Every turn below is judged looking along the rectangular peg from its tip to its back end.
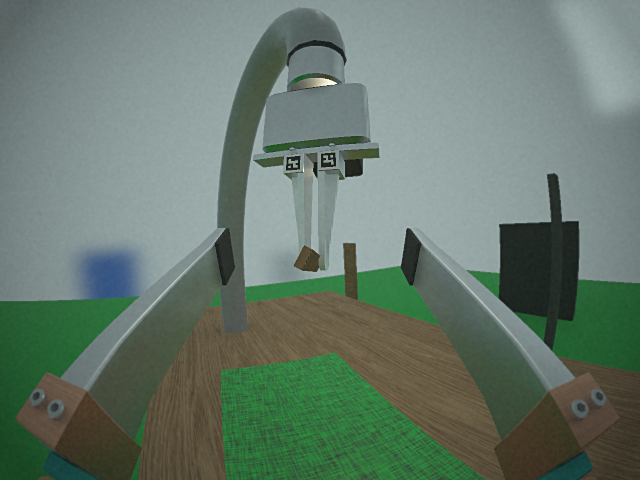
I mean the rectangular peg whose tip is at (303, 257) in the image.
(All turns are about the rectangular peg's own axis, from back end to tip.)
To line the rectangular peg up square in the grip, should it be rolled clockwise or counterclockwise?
Counterclockwise
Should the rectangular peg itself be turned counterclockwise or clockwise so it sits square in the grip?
Counterclockwise
